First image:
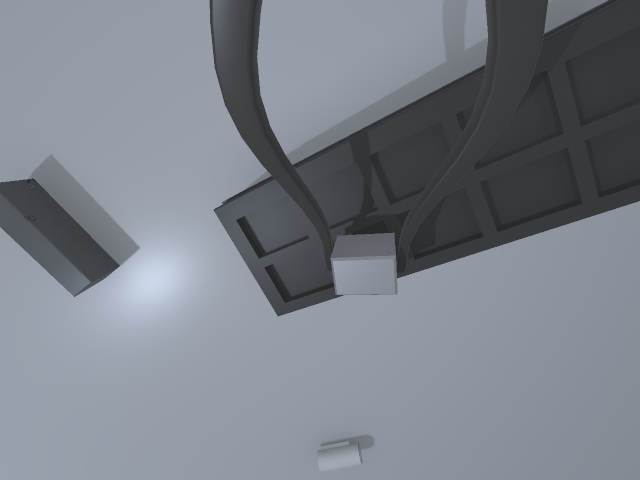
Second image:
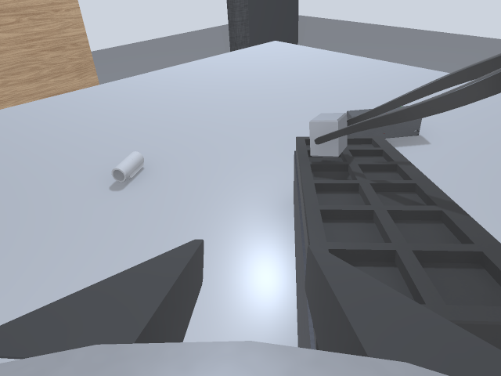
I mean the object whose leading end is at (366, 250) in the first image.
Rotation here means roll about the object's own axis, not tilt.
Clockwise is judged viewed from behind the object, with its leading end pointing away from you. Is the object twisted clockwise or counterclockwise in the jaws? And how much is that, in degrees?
counterclockwise, 5°
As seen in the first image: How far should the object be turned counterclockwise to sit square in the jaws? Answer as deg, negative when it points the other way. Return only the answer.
-5
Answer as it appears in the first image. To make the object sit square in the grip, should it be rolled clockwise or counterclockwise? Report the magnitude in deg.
clockwise, 5°
